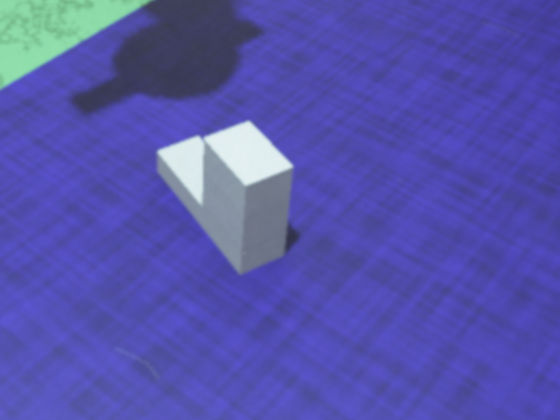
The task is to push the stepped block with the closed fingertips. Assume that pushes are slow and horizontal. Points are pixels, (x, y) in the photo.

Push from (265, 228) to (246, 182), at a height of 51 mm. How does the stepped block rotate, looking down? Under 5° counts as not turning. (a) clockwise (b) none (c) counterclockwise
b
